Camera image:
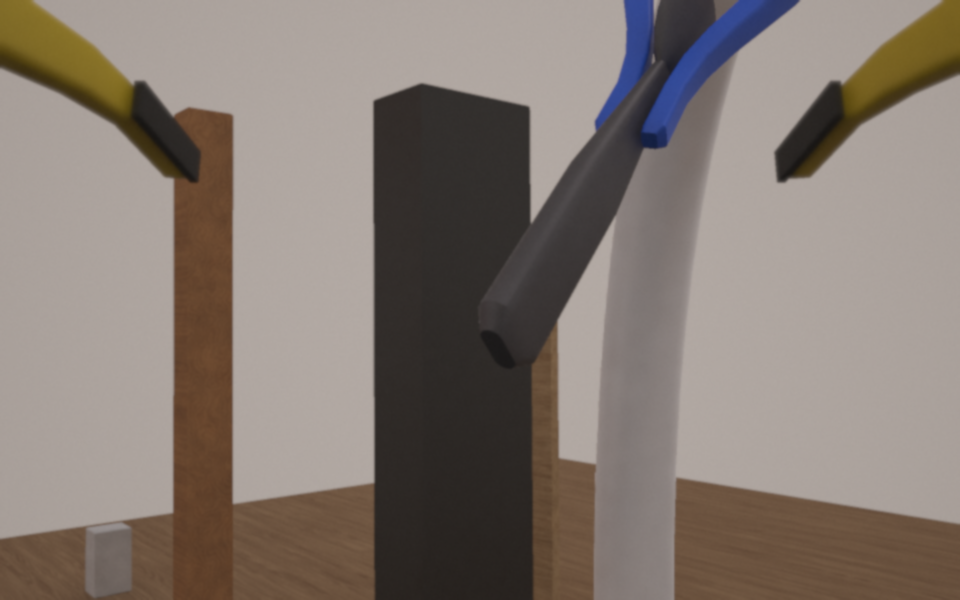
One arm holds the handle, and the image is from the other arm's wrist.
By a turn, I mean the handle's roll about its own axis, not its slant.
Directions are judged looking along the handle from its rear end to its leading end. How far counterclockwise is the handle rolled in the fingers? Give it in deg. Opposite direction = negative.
-15

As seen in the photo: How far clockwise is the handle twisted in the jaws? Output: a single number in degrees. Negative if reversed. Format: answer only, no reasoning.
-15
